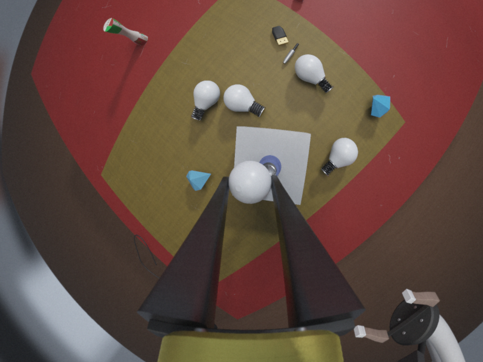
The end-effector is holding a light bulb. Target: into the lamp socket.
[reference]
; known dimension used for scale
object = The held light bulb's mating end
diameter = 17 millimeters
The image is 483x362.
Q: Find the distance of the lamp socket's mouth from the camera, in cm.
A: 21.3 cm
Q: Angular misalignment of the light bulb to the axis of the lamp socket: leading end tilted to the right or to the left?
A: Right
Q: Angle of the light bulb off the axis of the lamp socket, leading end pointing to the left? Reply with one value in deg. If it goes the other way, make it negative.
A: -20
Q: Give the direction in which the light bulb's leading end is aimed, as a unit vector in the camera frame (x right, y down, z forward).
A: [0.56, -0.23, 0.80]
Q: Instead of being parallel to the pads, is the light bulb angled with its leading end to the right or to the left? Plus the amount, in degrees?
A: Right, 30°
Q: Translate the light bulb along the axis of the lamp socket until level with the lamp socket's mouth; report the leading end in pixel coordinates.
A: [269, 169]
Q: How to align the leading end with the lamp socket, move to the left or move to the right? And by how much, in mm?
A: Left, 1.5 mm
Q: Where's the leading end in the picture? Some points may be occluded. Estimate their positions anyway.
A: [268, 172]
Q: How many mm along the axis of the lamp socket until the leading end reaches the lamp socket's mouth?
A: Unclear when looking along the axis: about 0 to 20 mm. A side view would help.
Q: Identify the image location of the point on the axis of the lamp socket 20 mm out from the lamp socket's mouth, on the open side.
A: [266, 174]
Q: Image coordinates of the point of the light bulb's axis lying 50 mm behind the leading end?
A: [242, 185]
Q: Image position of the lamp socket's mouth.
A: [268, 170]
